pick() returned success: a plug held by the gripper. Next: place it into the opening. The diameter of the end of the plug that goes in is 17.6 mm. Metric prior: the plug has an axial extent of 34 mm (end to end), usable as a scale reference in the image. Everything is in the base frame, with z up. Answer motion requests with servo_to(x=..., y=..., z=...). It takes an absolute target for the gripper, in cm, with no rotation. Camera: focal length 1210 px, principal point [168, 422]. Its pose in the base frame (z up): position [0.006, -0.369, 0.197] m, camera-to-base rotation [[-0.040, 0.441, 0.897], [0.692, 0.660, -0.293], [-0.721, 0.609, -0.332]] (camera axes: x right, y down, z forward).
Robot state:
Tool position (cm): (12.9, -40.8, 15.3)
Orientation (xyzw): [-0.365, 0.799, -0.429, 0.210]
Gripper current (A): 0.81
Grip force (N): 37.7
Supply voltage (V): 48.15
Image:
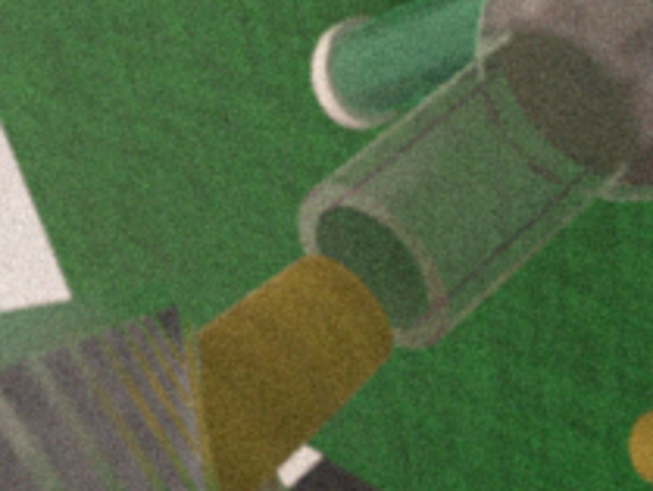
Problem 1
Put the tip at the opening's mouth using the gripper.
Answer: servo_to(x=13.2, y=-41.0, z=14.4)
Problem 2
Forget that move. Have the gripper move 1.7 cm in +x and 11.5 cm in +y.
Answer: servo_to(x=14.6, y=-29.3, z=15.3)
